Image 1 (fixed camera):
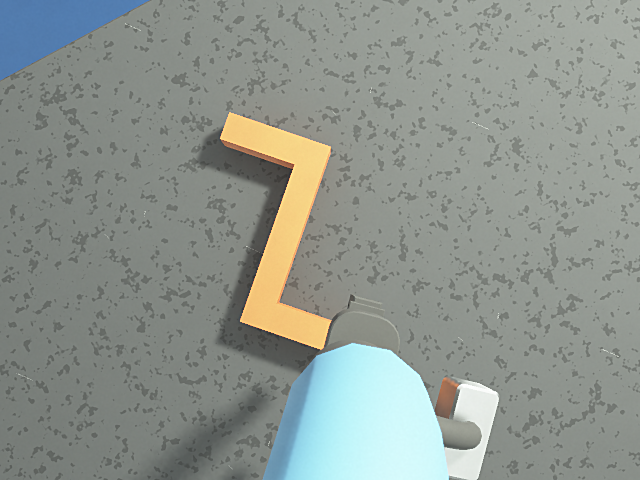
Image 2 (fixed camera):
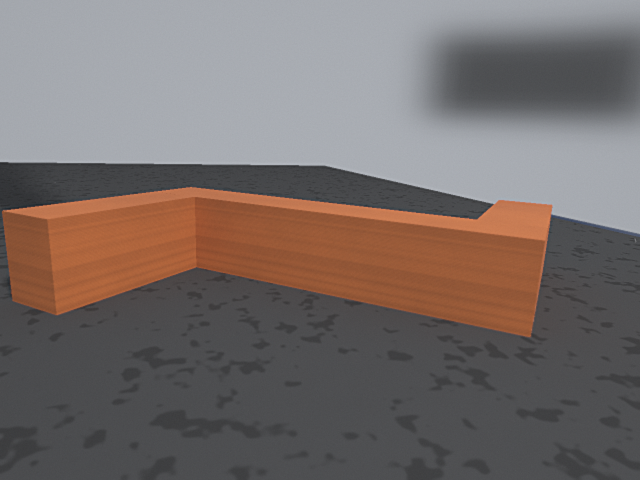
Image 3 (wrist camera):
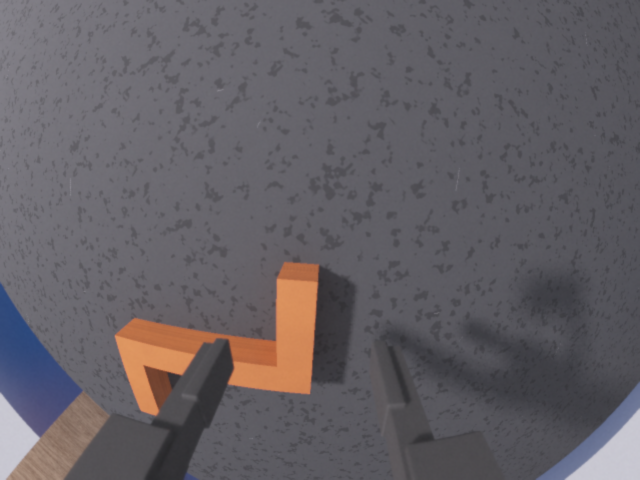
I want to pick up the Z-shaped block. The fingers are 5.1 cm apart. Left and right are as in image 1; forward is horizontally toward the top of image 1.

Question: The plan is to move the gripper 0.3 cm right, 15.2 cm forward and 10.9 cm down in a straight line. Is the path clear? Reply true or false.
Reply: false
